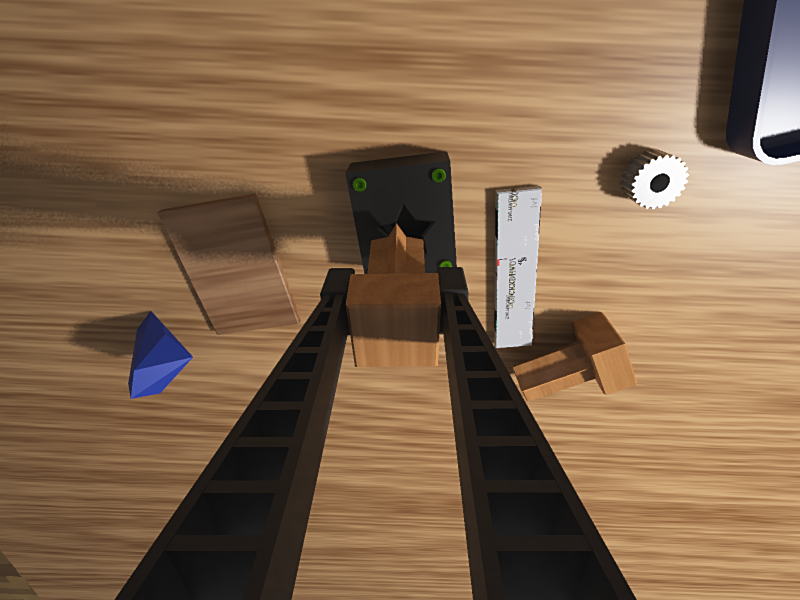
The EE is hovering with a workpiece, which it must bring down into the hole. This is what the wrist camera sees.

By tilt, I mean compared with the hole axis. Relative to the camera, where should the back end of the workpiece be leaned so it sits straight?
Toward the camera

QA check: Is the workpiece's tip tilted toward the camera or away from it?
The tip is tilted 10° toward the camera.

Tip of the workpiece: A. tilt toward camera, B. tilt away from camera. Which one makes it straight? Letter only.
B

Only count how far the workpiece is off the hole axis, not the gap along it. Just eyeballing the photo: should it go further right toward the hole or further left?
It should go further right.

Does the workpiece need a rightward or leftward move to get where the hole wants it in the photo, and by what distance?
Rightward, 3.9 mm

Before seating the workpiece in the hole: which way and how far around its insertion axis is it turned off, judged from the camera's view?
clockwise 6°

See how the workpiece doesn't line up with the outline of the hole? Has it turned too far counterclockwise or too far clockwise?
clockwise

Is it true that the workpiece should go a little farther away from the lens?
No

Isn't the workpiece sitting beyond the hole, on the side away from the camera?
Yes
